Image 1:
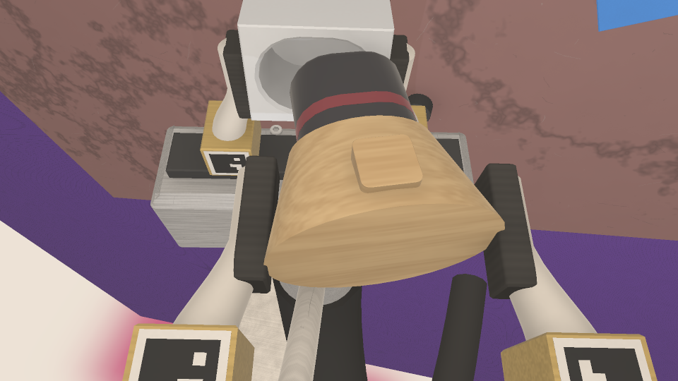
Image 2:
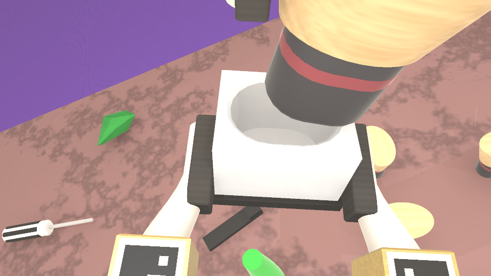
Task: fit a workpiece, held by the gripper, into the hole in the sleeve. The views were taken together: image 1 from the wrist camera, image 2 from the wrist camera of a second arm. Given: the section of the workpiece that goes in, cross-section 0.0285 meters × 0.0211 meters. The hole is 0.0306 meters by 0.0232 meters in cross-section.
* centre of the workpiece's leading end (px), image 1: (344, 84)
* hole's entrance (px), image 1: (316, 79)
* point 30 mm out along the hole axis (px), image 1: (313, 162)
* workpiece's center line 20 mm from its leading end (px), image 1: (359, 143)
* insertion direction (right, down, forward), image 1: [-0.01, -0.78, 0.63]
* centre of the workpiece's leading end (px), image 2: (314, 94)
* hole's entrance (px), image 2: (285, 109)
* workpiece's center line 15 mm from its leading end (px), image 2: (338, 52)
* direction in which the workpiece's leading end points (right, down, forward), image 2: [-0.20, 0.52, 0.83]
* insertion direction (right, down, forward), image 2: [-0.05, 0.60, 0.80]
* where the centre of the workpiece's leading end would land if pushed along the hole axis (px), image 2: (311, 105)
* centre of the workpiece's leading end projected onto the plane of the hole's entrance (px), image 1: (344, 74)

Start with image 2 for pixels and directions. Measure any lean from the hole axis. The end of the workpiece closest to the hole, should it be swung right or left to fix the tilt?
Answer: It should be swung right.

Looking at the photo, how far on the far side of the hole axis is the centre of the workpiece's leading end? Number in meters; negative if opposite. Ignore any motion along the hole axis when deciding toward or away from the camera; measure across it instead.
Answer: 0.004

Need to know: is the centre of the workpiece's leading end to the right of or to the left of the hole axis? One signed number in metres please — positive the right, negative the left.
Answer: 0.007

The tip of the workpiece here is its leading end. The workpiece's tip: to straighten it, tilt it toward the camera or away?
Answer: Toward, by 2°.

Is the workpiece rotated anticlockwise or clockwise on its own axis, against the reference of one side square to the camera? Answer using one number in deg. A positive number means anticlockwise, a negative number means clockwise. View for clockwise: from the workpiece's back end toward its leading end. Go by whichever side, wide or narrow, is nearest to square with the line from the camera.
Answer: 27

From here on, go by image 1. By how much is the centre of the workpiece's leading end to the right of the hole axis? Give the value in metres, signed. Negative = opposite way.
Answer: 0.007

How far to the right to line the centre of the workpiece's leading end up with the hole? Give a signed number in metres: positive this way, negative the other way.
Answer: -0.007

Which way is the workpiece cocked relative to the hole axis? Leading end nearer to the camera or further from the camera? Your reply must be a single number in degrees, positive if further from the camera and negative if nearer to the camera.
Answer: -5

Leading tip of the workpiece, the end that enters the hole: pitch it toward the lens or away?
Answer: Away

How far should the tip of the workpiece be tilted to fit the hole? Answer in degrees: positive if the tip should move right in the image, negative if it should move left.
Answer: +9°

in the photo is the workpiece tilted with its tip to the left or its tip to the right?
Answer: left
